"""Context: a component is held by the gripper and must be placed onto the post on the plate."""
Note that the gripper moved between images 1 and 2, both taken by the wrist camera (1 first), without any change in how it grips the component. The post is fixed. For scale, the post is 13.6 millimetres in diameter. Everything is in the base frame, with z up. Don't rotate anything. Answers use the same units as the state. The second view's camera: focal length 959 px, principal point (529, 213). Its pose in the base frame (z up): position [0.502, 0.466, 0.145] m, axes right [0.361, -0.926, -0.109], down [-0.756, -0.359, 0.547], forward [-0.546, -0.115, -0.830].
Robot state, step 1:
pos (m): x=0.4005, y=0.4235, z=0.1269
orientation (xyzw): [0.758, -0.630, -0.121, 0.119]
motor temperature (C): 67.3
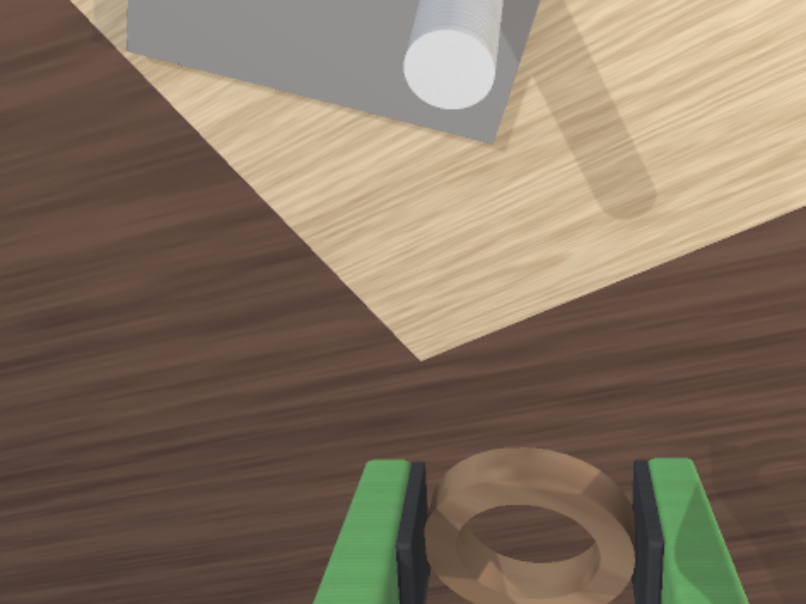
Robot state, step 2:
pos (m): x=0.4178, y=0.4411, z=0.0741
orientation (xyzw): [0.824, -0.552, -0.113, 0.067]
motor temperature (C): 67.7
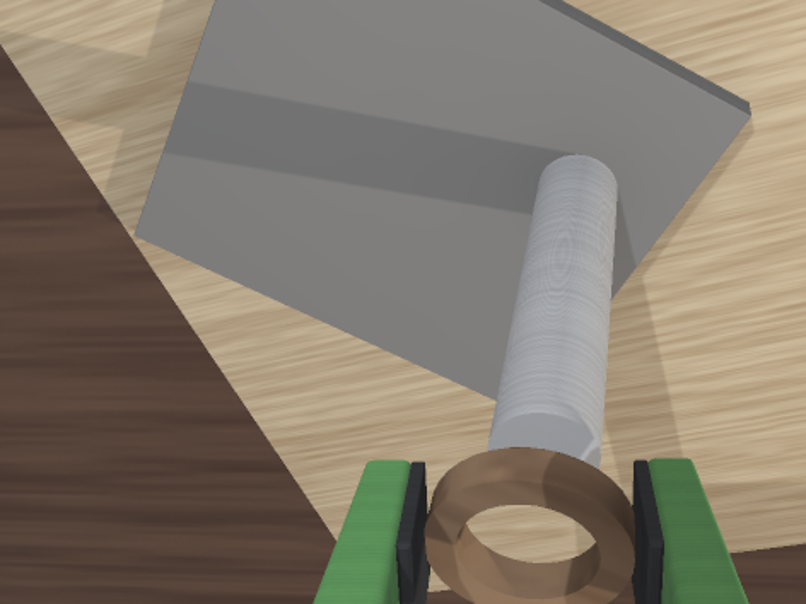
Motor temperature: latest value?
67.7 C
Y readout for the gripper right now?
0.4411 m
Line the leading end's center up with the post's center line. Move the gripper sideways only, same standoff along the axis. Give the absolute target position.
x=0.4186, y=0.4410, z=0.0741
